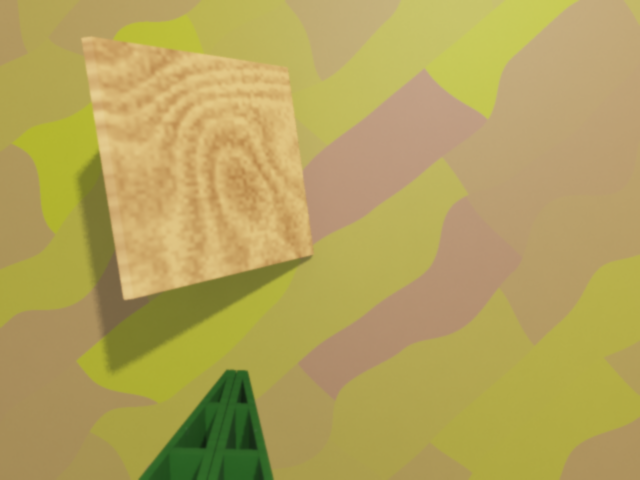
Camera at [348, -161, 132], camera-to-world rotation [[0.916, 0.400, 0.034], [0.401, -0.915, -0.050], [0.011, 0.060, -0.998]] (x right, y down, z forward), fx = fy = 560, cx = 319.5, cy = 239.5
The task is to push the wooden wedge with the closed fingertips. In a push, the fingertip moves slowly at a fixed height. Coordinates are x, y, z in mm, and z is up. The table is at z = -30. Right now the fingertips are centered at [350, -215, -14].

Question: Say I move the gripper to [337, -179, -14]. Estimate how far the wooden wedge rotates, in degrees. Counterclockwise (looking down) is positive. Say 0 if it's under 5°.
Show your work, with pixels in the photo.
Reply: The push goes from [237, 396] to [249, 250].
In the photo, it goes mostly up.
The center of mass is at [202, 171].
The push's line passes right of the center of mass.
Pushing up, right of the center of mass, turns it counterclockwise.
Answer: 10

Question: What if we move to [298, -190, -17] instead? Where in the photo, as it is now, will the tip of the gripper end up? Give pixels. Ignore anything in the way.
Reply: [98, 229]

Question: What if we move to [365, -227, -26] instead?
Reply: [274, 440]
